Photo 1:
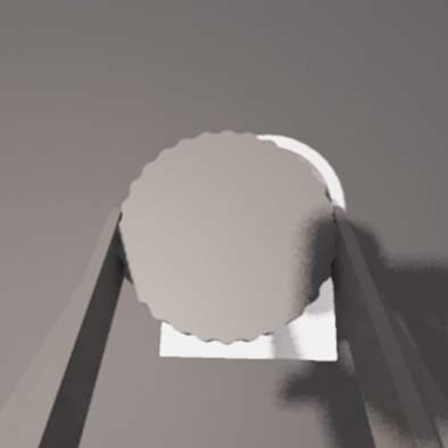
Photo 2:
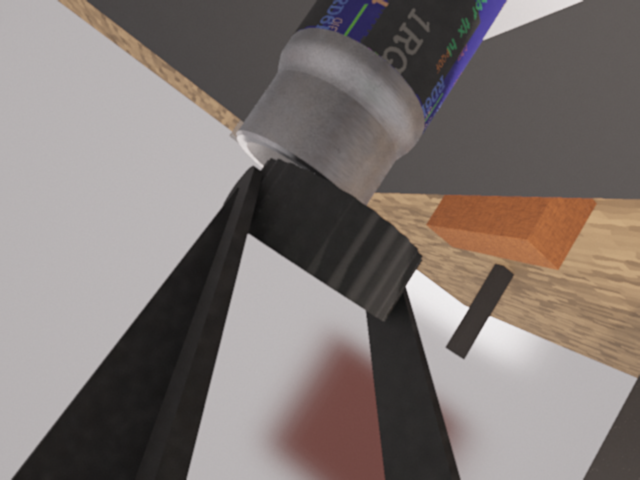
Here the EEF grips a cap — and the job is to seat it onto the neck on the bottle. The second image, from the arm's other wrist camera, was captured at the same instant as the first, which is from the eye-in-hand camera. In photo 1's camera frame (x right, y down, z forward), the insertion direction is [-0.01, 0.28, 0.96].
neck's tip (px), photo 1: (269, 202)
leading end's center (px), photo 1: (227, 249)
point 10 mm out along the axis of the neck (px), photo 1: (274, 188)
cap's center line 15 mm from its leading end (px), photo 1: (227, 232)
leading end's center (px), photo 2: (342, 213)
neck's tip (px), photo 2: (296, 180)
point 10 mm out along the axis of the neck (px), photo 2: (276, 210)
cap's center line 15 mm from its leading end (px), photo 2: (310, 262)
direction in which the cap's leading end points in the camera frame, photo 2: [0.55, -0.83, 0.08]
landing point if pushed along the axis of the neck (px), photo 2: (347, 206)
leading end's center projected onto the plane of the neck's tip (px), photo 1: (227, 250)
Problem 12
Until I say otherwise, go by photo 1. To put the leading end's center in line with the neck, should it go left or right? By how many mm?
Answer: right, 8.4 mm
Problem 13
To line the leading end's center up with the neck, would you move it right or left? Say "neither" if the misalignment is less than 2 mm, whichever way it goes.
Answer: right
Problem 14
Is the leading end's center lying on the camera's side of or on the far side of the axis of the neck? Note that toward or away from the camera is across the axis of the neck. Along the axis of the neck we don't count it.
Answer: camera's side
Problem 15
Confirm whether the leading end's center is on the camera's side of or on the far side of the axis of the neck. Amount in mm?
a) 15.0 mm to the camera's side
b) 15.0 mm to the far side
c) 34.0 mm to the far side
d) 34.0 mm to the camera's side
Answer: a
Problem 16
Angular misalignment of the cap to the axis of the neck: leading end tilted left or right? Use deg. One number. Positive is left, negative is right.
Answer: 0
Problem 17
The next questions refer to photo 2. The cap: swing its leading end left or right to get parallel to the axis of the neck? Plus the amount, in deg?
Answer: 0 degrees
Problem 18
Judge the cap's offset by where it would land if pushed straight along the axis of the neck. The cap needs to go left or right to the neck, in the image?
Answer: Left
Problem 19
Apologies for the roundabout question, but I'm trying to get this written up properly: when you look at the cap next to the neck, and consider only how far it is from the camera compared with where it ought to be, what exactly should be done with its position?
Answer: Move it farther from the camera
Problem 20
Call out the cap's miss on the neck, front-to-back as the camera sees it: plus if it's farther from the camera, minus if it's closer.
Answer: -8.4 mm
